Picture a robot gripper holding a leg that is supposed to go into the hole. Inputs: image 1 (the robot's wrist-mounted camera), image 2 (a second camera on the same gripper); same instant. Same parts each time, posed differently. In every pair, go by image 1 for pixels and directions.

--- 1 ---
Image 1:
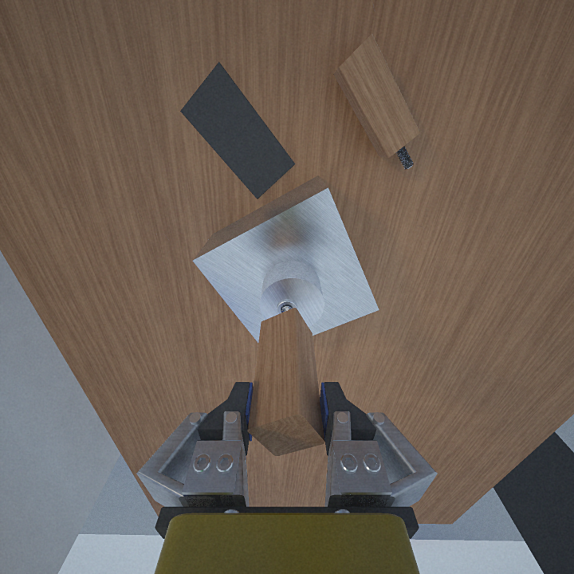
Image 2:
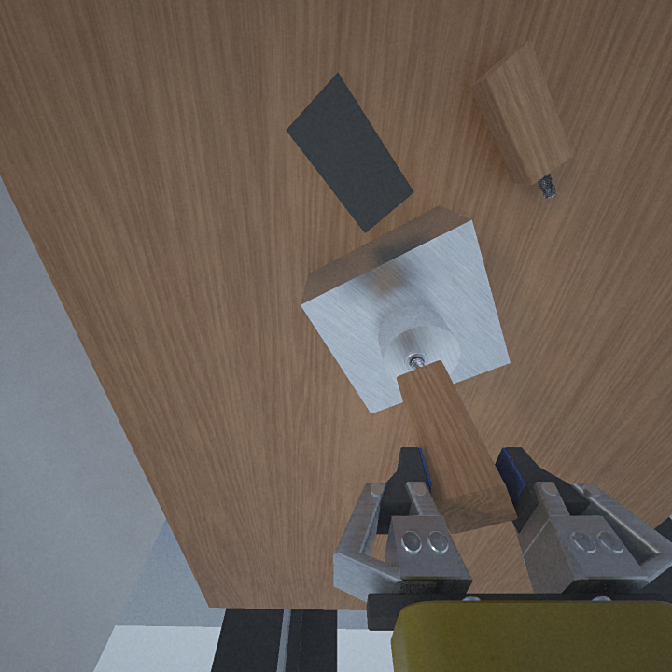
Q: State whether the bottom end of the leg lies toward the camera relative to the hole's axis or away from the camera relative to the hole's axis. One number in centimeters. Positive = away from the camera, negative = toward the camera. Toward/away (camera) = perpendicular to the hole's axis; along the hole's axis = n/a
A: 0.0

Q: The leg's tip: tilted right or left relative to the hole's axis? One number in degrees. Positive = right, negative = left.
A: 0

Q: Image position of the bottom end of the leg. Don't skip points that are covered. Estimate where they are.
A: [287, 310]

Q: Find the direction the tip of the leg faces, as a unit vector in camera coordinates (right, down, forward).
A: [0.00, -0.52, 0.85]

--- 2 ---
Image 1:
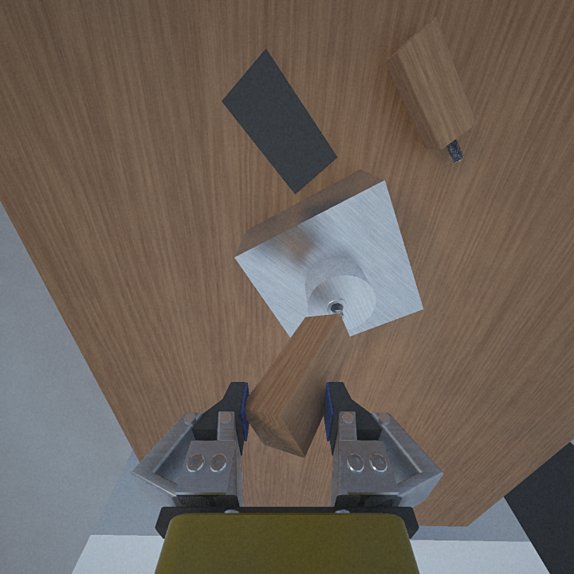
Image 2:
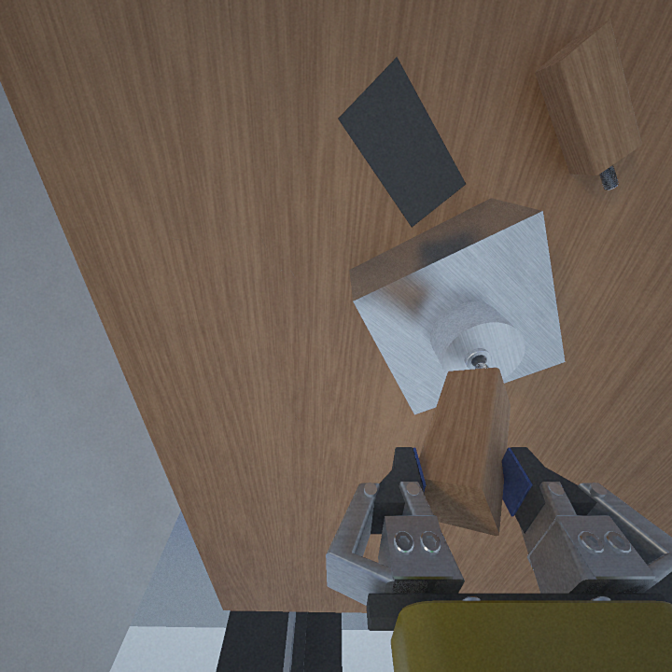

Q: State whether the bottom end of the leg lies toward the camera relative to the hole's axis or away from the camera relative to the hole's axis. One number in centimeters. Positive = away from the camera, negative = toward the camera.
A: 0.3

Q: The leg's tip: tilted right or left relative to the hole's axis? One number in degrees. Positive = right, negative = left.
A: 28

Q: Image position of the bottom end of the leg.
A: [339, 314]

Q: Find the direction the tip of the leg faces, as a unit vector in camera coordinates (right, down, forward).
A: [0.48, -0.49, 0.72]
